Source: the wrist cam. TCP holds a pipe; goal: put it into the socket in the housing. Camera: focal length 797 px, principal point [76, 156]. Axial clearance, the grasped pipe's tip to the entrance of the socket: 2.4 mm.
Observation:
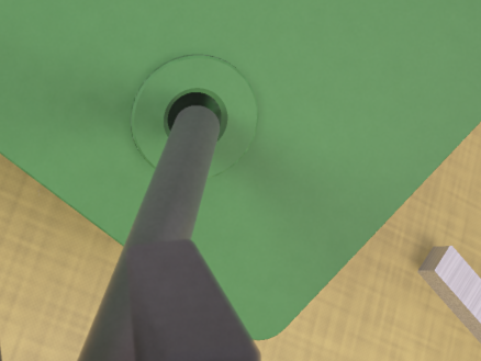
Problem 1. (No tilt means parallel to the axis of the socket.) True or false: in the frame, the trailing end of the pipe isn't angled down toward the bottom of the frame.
False
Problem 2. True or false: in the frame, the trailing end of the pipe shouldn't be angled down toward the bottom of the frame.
True
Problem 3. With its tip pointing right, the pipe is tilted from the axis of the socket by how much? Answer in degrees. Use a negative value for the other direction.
19
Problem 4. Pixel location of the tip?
[197, 126]
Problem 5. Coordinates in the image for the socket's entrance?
[195, 119]
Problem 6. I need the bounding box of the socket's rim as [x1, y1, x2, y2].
[168, 93, 222, 146]
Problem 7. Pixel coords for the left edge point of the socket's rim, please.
[168, 120]
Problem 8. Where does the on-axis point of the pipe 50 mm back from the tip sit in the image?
[137, 304]
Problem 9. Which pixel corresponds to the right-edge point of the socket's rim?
[222, 119]
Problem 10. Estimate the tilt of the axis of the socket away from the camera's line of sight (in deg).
18°
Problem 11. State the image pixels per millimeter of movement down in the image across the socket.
6.0
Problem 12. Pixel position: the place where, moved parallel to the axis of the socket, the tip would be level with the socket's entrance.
[193, 123]
